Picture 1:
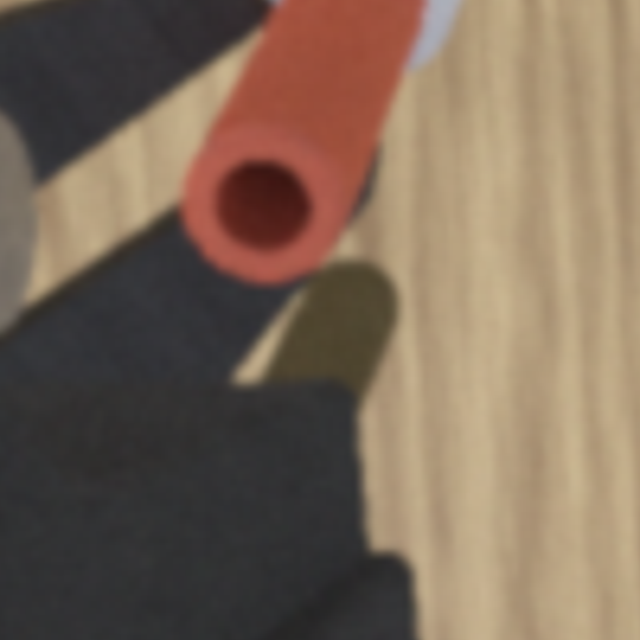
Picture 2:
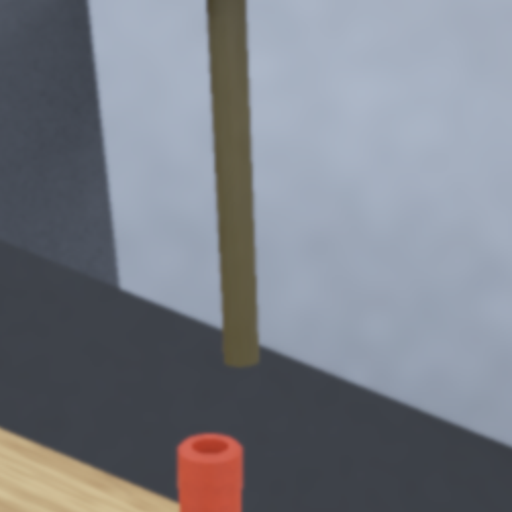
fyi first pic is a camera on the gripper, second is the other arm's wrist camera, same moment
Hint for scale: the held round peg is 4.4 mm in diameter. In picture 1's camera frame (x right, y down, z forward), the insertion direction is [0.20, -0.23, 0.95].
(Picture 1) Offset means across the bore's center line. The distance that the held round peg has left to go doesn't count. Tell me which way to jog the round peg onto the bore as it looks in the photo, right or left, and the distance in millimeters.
Left, 6 millimeters
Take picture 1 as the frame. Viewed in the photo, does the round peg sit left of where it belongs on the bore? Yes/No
No
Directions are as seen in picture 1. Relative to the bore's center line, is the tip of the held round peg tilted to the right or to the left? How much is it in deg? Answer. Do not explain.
1.8° right
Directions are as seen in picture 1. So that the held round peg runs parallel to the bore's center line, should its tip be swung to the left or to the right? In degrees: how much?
1.8° left
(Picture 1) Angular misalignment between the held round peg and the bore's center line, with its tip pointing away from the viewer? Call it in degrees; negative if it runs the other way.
3.0
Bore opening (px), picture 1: [263, 205]
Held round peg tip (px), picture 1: [352, 304]
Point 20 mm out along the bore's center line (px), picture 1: [185, 371]
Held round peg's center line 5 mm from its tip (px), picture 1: [335, 341]
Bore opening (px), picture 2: [210, 446]
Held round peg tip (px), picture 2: [241, 360]
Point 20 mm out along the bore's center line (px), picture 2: [210, 291]
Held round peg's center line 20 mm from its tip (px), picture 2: [234, 197]
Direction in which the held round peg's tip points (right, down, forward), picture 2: [0.05, 0.90, 0.44]
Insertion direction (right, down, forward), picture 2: [0.00, 0.89, 0.46]
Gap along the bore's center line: 0.010 m
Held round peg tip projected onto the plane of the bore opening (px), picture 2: [240, 433]
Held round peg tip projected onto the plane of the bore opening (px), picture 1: [380, 226]
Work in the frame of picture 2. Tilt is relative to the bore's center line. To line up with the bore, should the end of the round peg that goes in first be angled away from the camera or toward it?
away
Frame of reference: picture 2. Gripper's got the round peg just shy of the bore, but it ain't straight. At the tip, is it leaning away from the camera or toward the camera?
Toward
